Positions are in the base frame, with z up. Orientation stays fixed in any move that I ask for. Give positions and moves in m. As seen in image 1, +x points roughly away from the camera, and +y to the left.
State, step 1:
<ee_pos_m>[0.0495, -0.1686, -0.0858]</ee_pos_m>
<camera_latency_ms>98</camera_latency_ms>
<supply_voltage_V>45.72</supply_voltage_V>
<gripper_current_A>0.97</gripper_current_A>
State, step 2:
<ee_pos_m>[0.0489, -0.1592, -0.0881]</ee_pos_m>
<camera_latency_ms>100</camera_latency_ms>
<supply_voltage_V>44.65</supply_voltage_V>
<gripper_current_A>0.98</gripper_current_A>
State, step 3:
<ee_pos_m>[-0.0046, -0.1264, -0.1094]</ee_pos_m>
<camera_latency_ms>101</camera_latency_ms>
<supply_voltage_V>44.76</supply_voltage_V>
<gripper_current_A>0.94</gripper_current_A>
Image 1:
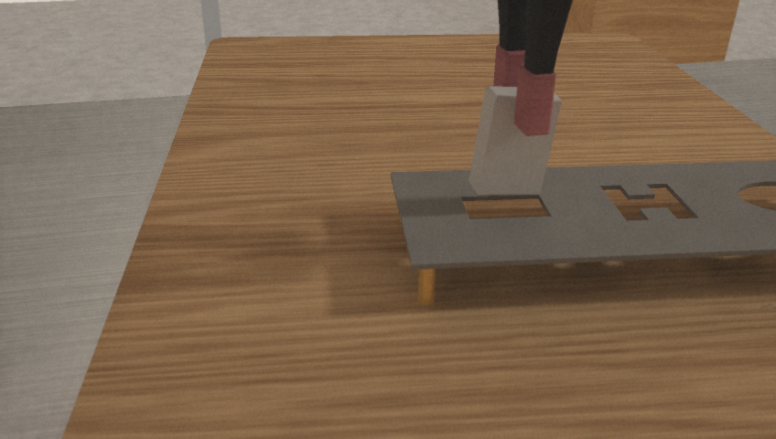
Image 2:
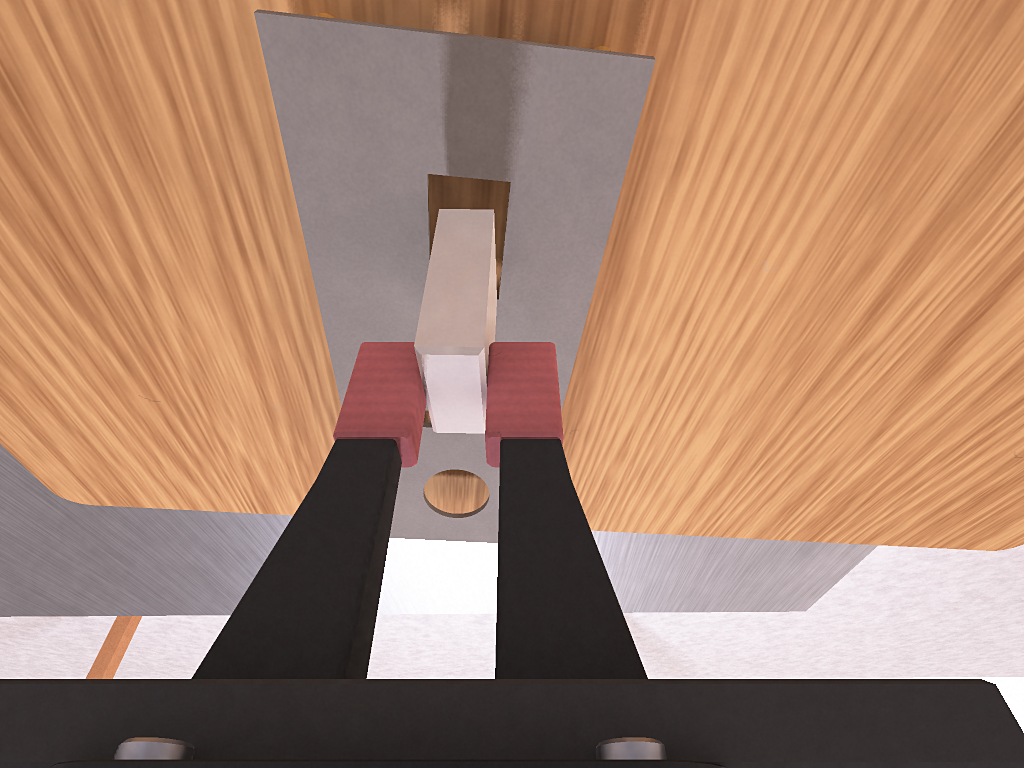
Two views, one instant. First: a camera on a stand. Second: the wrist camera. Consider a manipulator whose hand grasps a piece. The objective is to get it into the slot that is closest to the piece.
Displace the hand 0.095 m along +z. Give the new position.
[-0.0046, -0.1264, -0.0144]
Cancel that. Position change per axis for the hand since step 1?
[-0.0541, 0.0422, -0.0236]
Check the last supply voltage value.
44.76 V
